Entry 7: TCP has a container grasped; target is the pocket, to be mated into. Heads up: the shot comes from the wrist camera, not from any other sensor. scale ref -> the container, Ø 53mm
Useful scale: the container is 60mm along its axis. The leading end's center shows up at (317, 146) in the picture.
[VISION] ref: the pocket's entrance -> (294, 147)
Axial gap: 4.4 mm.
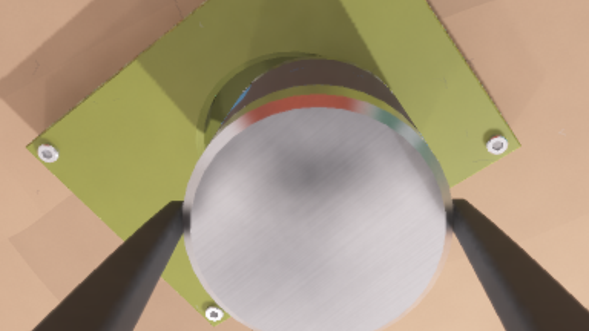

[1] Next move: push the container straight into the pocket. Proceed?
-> Not yet. Swing the container's tail end 10° to the far side, pivoting on its leading end. Move the container 6.7 mm left and 3.5 mm to the far side. Then guide it straight in.
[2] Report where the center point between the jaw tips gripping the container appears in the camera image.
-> (318, 209)
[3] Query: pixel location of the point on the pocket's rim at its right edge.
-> (386, 159)
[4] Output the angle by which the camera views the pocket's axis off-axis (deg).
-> 26°
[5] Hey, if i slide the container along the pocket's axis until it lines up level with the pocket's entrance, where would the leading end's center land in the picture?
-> (318, 140)
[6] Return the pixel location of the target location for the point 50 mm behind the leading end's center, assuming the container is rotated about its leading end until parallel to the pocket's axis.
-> (308, 248)
